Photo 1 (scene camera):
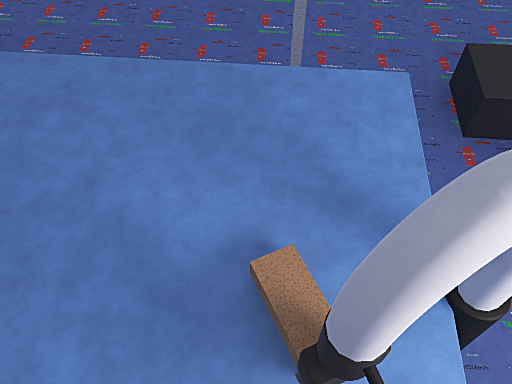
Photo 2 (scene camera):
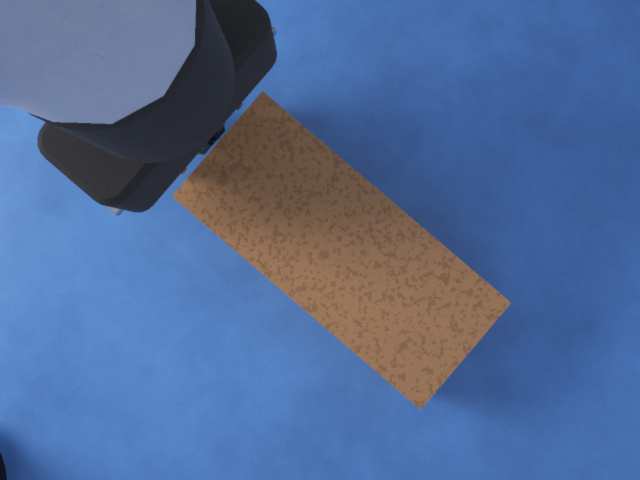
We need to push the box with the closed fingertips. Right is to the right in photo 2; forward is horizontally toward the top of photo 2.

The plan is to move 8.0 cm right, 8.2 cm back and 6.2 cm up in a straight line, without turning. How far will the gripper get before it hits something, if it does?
About 0.6 cm
